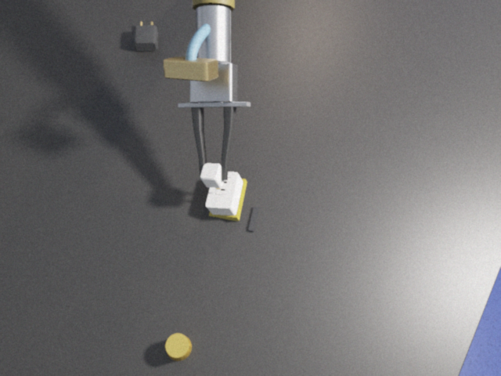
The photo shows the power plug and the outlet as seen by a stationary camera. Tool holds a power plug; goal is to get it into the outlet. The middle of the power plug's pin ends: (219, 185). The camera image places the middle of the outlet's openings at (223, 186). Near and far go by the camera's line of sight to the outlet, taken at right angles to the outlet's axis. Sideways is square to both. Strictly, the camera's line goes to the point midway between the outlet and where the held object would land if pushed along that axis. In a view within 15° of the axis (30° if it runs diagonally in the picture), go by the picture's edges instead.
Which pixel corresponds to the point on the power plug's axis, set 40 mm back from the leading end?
(210, 171)
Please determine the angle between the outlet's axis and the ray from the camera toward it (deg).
35 degrees
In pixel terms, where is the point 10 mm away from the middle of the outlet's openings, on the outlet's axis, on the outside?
(221, 182)
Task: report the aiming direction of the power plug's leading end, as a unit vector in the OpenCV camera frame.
[0.28, 0.49, 0.83]
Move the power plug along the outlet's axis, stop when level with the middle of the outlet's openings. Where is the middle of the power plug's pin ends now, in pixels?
(220, 187)
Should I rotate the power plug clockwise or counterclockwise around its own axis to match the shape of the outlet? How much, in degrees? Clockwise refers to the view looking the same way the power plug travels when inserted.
Unclear from this view: probably between 16 degrees clockwise and 15 degrees counterclockwise. I'd look again from closer, or from another side.
